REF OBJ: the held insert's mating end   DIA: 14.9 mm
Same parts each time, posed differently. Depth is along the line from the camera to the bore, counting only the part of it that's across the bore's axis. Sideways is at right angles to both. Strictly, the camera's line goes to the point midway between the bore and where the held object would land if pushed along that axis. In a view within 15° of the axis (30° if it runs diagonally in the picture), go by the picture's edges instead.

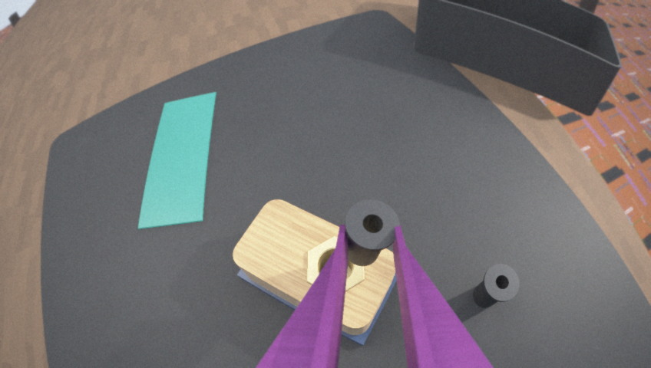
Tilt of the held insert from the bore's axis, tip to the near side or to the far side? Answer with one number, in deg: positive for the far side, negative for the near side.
+1

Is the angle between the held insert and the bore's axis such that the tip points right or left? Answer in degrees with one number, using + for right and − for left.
-7
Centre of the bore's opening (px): (335, 264)

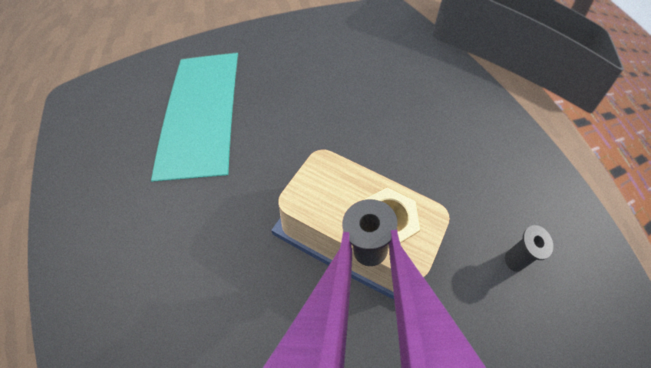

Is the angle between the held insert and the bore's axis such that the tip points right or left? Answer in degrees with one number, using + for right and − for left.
+9
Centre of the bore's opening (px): (390, 214)

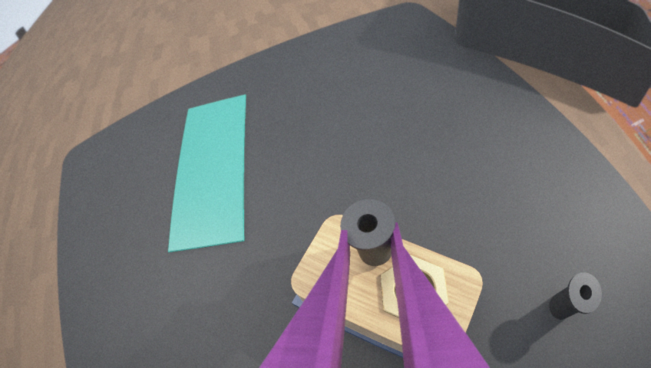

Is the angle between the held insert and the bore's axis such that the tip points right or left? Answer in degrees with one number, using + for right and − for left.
+7
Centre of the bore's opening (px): (414, 288)

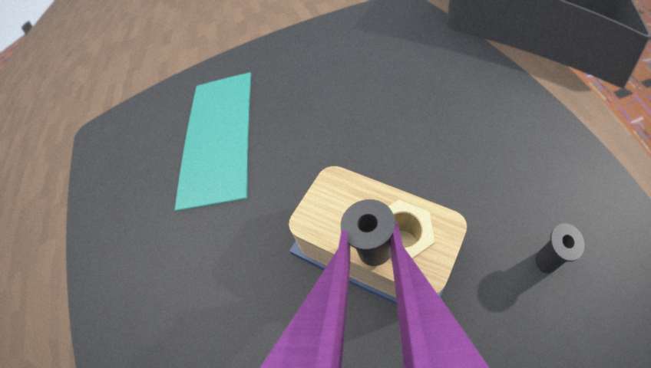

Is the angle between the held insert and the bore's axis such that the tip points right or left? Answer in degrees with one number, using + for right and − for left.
+6
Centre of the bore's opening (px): (402, 228)

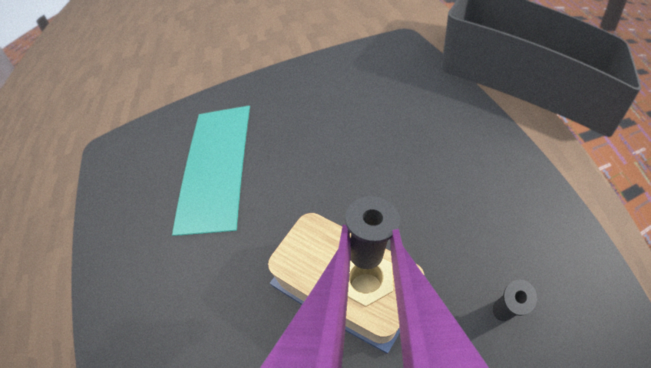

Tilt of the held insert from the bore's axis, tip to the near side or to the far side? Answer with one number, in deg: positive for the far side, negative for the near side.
-7

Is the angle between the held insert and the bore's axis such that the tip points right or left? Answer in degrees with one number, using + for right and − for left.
-5
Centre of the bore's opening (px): (365, 276)

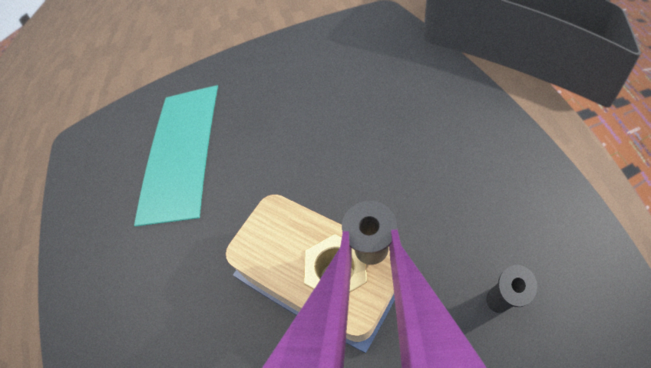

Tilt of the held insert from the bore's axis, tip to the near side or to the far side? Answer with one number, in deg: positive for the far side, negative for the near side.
+4

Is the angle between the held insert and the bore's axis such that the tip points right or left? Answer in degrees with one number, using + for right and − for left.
+3
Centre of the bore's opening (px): (334, 265)

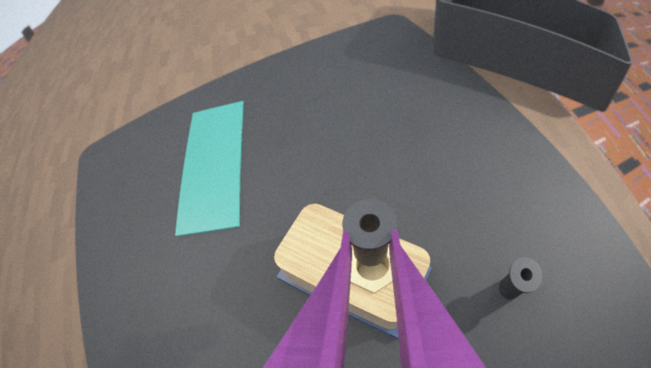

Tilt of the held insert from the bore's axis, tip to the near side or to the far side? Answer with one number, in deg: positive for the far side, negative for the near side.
0

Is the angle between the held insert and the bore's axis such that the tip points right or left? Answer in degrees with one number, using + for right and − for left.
0
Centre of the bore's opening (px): (372, 263)

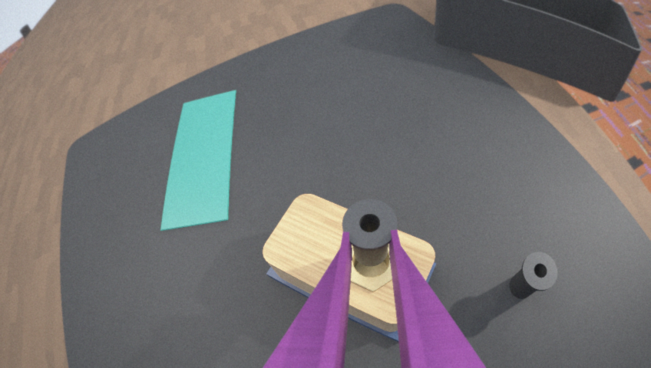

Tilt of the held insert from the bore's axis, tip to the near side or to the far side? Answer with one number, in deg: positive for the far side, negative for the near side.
0

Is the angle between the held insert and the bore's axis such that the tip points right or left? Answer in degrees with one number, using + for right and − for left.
0
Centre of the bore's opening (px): (370, 258)
